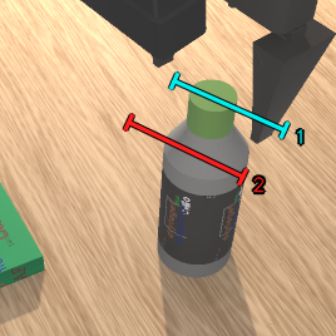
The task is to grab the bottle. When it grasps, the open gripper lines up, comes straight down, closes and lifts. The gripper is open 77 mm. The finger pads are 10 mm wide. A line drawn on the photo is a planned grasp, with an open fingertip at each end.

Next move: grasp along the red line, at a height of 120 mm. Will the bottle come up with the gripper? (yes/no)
no
